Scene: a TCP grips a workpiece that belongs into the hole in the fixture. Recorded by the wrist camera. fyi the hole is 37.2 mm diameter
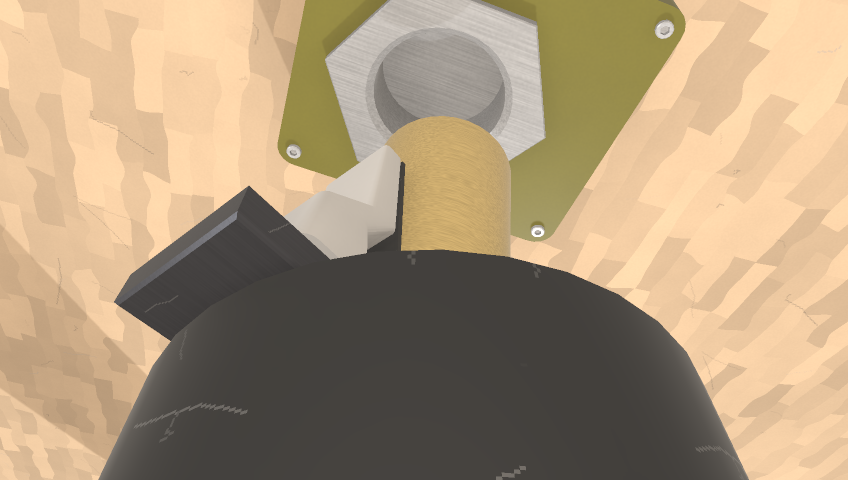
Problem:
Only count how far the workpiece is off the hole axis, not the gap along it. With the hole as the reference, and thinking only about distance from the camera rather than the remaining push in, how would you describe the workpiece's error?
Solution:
Further from the camera than the target
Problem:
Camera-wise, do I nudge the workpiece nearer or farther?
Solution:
nearer
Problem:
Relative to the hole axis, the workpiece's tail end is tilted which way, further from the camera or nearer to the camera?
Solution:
nearer
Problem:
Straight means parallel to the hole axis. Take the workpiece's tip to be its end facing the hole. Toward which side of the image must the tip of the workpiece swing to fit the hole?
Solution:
Left
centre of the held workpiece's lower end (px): (443, 177)
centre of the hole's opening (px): (438, 100)
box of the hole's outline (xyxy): [373, 35, 505, 156]
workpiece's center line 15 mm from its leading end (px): (437, 212)
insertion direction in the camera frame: [0.09, -0.65, 0.75]
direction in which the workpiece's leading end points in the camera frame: [0.12, -0.62, 0.78]
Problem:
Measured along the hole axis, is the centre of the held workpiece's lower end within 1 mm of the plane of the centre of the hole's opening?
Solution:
no
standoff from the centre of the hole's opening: 27.9 mm
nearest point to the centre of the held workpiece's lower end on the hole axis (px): (430, 154)
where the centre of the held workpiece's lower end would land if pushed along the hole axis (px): (449, 121)
